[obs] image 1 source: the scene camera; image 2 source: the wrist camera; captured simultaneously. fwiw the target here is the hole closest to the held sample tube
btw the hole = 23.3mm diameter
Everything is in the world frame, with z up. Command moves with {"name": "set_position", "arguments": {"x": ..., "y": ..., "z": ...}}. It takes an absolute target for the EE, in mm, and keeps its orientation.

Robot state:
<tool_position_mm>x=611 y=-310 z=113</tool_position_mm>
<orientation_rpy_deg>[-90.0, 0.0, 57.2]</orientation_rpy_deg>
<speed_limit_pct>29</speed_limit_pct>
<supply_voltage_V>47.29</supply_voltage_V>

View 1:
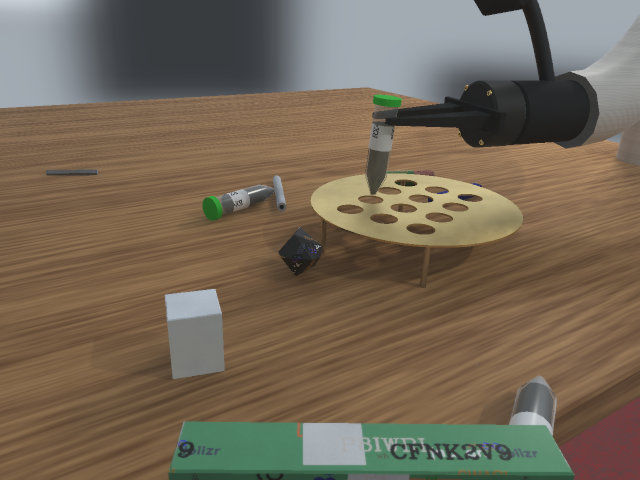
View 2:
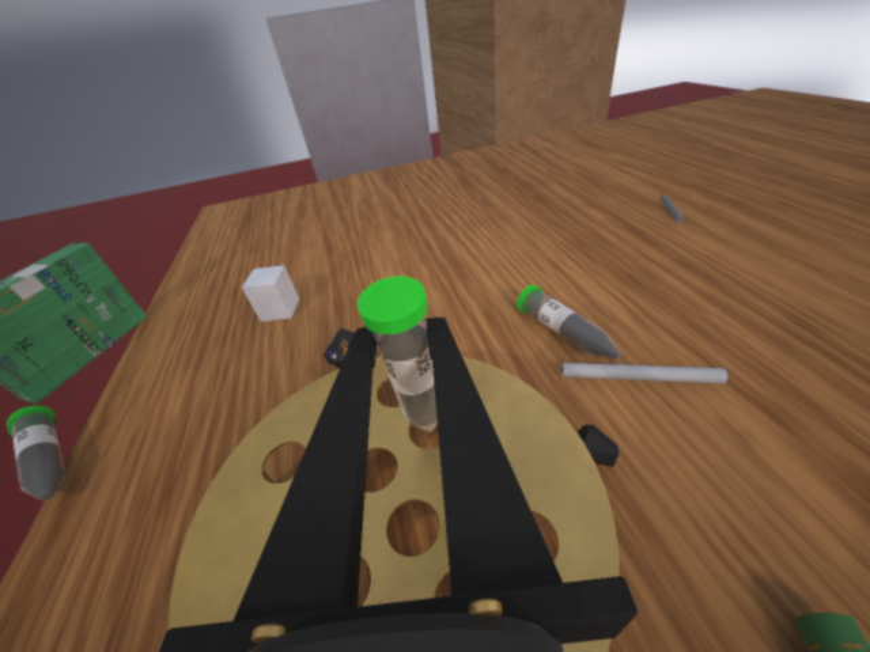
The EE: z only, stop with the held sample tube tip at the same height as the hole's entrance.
{"name": "set_position", "arguments": {"x": 611, "y": -310, "z": 109}}

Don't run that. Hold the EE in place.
{"name": "set_position", "arguments": {"x": 611, "y": -310, "z": 113}}

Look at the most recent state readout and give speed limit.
29%
